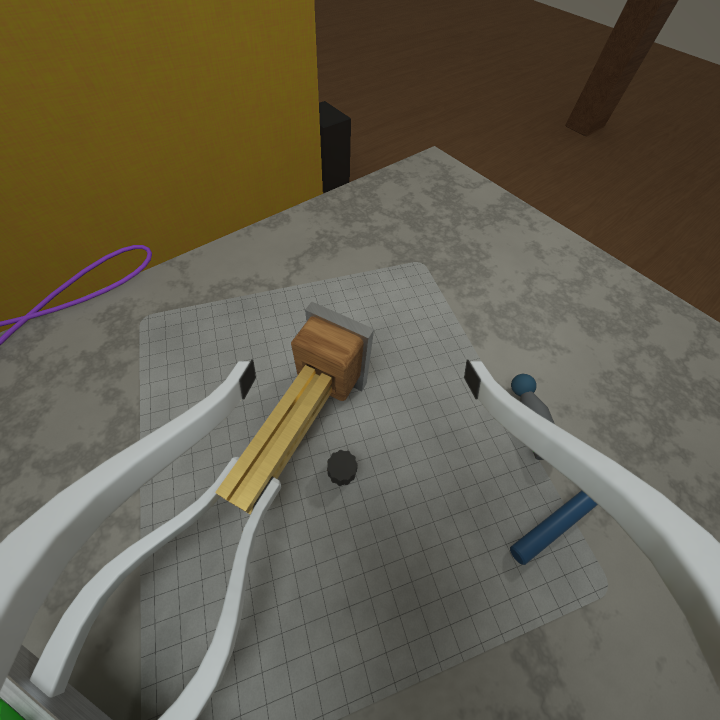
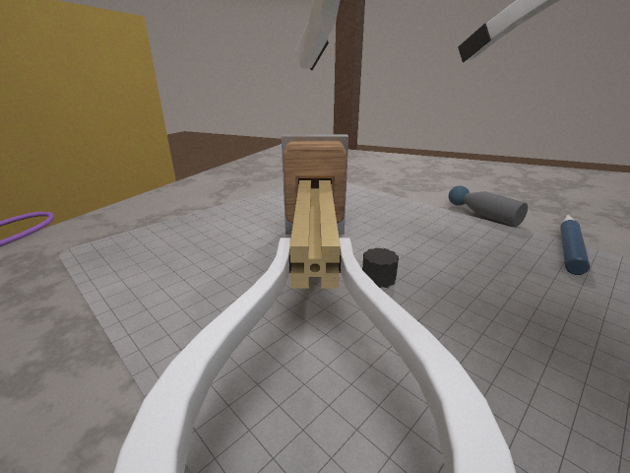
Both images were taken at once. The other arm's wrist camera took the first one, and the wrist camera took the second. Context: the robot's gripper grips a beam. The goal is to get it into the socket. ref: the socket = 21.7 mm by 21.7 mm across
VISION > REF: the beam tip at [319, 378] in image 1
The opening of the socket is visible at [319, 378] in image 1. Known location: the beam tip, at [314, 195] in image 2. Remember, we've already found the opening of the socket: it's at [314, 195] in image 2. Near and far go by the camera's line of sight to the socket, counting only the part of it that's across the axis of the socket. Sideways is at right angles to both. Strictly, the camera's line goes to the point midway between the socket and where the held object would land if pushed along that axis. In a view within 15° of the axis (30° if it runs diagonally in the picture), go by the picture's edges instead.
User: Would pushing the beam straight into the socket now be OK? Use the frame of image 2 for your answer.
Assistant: Yes. It's lined up and straight, so guide it straight in.
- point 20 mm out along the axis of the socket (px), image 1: [303, 401]
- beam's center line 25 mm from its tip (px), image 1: [299, 408]
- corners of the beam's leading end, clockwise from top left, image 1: [305, 364], [331, 377], [332, 391], [307, 379]
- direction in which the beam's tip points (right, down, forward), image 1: [0.46, -0.74, 0.49]
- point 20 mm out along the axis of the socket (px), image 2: [314, 205]
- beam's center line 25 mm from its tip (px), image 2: [314, 208]
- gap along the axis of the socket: 0 mm
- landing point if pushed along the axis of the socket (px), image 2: [314, 195]
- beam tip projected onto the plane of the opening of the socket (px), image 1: [319, 378]
